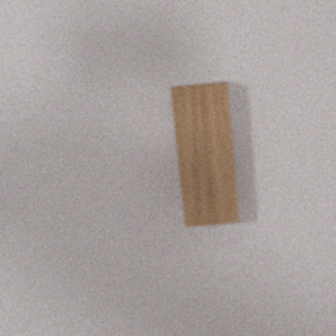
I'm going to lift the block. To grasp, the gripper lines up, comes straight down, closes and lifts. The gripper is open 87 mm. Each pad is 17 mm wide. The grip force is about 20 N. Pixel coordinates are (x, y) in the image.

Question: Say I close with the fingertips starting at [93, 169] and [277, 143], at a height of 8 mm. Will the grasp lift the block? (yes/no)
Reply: yes
